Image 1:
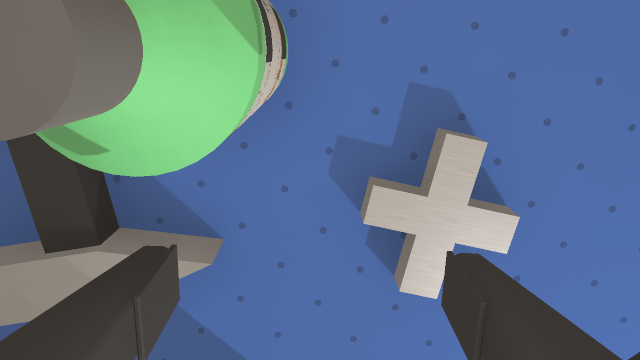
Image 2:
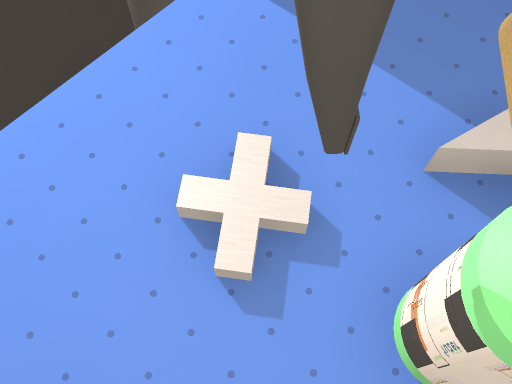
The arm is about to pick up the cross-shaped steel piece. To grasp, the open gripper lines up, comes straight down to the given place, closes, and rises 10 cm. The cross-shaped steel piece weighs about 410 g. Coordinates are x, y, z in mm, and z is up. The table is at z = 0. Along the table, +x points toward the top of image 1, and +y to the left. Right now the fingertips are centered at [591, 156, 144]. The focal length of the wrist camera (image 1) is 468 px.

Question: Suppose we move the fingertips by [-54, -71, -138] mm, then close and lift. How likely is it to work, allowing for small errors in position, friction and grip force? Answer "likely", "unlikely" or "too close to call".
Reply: too close to call
